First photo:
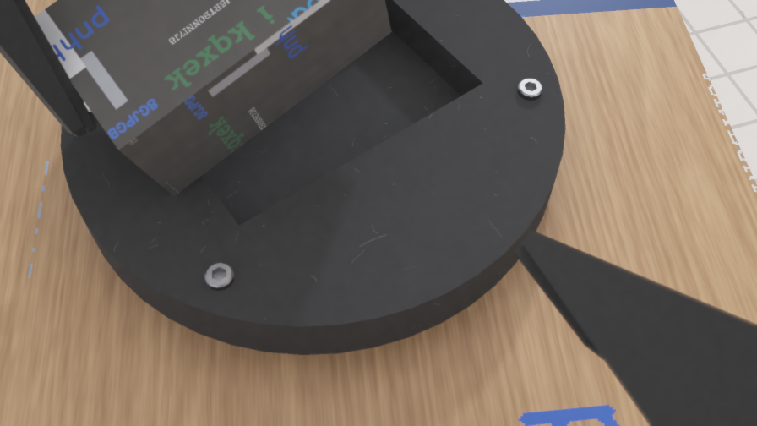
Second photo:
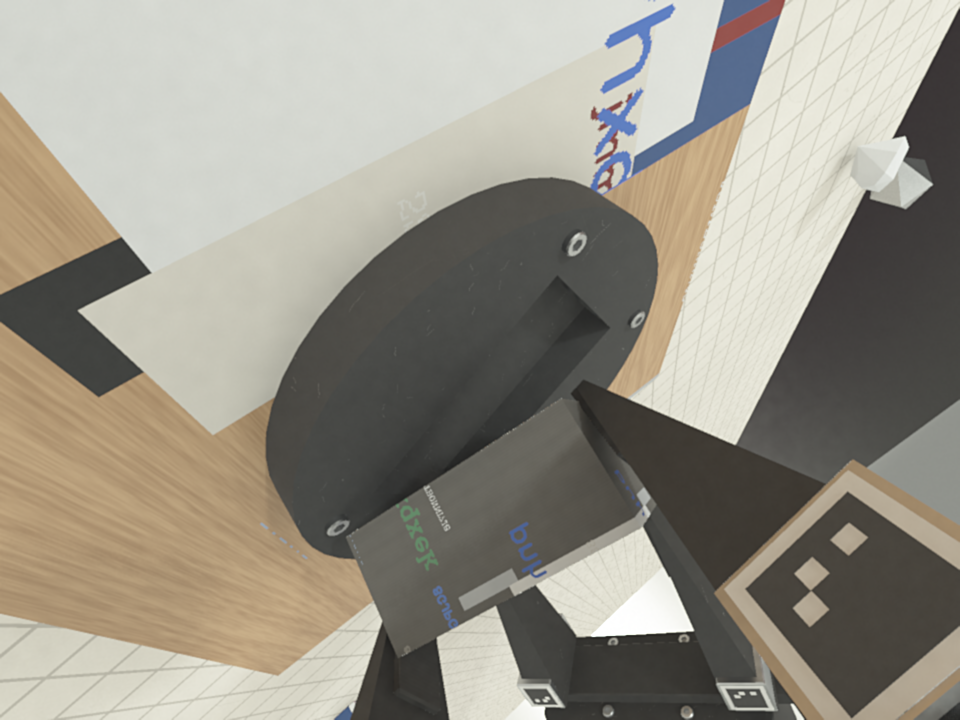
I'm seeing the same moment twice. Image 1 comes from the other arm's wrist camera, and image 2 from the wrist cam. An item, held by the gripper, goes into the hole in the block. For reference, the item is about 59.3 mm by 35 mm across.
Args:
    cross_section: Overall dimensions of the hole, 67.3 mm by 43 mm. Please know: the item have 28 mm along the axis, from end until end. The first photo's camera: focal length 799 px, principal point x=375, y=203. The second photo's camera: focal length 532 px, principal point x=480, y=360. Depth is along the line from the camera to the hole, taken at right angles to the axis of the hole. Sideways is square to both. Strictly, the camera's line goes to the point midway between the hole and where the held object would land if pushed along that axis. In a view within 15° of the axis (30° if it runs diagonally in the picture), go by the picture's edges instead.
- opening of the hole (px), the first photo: x=314, y=91
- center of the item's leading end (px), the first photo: x=239, y=58
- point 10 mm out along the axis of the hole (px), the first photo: x=312, y=61
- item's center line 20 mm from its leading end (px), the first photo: x=211, y=11
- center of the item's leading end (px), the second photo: x=478, y=466
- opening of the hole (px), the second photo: x=502, y=403
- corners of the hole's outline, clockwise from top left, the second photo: x=557, y=275, x=610, y=327, x=463, y=494, x=372, y=493
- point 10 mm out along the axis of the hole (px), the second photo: x=526, y=429
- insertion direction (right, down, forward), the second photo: [-0.60, -0.62, 0.50]
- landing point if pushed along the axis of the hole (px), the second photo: x=452, y=435
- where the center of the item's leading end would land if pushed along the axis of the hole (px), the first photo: x=246, y=91

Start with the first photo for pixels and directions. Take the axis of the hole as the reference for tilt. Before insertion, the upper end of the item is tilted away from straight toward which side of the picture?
Left

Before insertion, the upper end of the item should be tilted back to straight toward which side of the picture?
Right

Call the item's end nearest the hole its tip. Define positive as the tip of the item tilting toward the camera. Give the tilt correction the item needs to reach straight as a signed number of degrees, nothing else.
15.3

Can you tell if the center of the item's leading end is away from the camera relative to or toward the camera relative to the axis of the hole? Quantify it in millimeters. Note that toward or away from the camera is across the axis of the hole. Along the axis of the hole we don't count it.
away, 2.8 mm

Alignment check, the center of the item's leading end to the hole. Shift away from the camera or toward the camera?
toward

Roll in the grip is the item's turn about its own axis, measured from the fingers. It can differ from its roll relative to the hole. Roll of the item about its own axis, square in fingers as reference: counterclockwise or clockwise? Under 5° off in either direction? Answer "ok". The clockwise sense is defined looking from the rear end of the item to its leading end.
ok

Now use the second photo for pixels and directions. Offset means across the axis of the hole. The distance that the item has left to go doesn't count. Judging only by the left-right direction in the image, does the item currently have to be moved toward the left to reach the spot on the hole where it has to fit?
No

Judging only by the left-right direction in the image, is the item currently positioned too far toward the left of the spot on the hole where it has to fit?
Yes

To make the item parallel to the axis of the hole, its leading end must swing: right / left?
left

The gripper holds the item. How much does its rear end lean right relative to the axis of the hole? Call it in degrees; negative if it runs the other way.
-12.6
